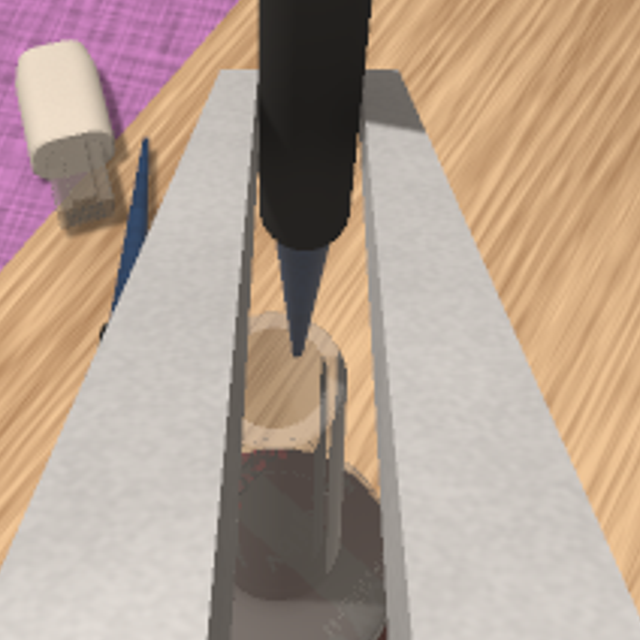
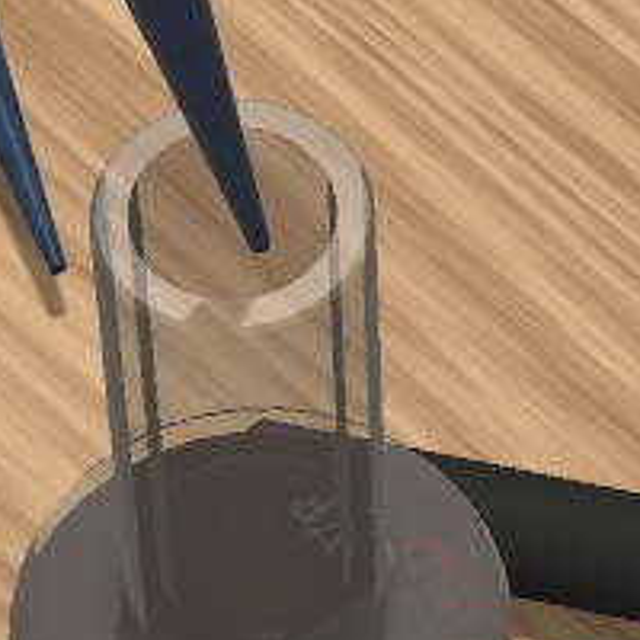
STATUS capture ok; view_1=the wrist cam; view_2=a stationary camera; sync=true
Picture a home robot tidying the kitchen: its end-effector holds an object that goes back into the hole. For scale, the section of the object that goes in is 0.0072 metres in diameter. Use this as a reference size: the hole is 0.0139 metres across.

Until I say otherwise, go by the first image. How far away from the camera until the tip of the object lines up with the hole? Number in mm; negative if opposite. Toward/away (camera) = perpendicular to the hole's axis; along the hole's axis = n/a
-2.7
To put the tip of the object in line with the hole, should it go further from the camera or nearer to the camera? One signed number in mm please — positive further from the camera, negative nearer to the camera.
-2.7
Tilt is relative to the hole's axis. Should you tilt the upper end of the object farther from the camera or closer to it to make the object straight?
farther
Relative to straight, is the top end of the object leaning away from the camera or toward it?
It leans 10 degrees toward the camera.
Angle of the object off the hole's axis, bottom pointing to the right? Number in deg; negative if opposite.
-1
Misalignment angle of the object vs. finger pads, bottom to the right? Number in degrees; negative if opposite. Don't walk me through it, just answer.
-1
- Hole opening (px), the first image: [275, 376]
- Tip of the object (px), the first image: [297, 352]
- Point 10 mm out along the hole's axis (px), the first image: [274, 336]
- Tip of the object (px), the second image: [260, 244]
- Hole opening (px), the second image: [232, 212]
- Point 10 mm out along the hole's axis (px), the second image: [226, 125]
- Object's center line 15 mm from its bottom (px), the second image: [209, 110]
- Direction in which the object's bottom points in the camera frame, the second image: [0.20, 0.57, 0.79]
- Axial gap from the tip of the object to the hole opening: 1.4 mm
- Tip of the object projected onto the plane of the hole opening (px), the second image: [260, 255]
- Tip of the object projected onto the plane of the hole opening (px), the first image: [297, 357]
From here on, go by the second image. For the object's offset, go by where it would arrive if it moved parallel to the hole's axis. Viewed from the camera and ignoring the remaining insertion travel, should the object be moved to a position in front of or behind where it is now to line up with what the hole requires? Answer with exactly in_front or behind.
behind
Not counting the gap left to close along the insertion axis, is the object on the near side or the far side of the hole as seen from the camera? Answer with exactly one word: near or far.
near
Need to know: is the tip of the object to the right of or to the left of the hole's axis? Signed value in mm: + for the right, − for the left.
1.7
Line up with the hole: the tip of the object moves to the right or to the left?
Left
